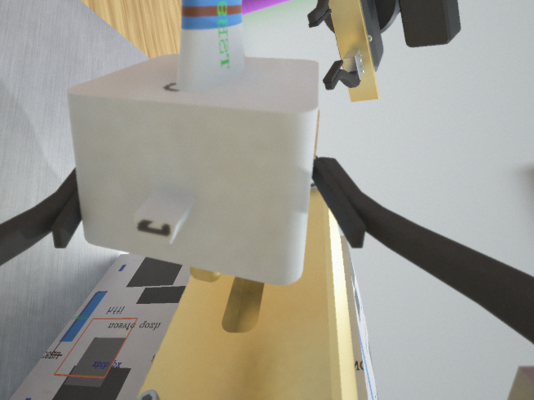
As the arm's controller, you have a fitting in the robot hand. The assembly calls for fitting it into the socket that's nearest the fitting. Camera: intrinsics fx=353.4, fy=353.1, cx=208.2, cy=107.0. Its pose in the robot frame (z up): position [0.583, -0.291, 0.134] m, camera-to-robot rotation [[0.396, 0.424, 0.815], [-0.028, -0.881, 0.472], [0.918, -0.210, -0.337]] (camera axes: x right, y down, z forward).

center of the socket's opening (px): (244, 298)
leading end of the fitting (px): (213, 253)
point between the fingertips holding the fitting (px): (208, 162)
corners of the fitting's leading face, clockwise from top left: (211, 229), (235, 233), (217, 284), (188, 277)
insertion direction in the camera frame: [0.29, 0.94, 0.20]
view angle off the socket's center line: 50 degrees
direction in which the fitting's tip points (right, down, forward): [0.00, 0.96, 0.29]
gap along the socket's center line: 20.3 mm
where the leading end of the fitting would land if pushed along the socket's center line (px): (234, 316)
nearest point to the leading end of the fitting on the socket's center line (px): (225, 238)
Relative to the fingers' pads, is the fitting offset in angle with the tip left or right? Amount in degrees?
0 degrees
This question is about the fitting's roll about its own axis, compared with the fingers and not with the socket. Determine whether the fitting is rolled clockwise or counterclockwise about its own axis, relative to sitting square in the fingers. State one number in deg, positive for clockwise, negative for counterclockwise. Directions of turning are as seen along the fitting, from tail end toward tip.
17
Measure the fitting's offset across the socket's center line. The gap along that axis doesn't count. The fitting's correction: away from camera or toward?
Away from the camera.
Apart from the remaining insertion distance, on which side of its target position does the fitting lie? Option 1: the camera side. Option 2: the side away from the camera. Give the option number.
1
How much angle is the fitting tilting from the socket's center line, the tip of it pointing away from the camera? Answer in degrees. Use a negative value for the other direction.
8
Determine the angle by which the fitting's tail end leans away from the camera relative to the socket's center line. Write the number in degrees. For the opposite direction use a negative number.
-8
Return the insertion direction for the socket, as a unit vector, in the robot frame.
[0.67, -0.74, 0.00]
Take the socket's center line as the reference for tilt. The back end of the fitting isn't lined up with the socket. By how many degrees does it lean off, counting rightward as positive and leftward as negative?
+16°
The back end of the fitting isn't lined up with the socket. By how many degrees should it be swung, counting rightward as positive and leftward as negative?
-16°
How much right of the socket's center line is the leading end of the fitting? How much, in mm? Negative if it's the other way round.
-4.3
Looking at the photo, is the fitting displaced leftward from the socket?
Yes
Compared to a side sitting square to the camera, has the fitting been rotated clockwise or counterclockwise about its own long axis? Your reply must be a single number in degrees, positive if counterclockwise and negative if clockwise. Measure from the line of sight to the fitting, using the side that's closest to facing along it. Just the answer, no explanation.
-16
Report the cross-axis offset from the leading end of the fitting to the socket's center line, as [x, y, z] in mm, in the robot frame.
[4.7, 4.3, 1.8]
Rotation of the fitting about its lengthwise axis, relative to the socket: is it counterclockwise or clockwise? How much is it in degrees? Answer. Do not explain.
1 degree clockwise
